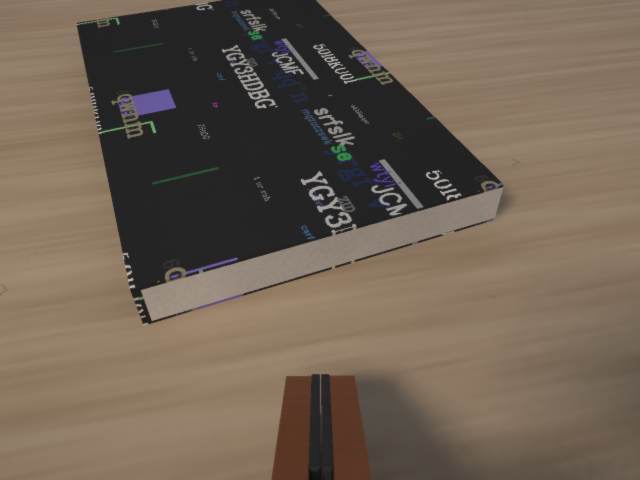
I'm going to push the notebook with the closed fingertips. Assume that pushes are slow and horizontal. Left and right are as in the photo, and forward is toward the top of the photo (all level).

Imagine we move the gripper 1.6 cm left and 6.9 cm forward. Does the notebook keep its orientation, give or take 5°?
Yes

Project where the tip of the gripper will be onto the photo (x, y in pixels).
(263, 185)

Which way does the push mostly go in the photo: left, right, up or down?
up

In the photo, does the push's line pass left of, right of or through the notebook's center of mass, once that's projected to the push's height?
Through it
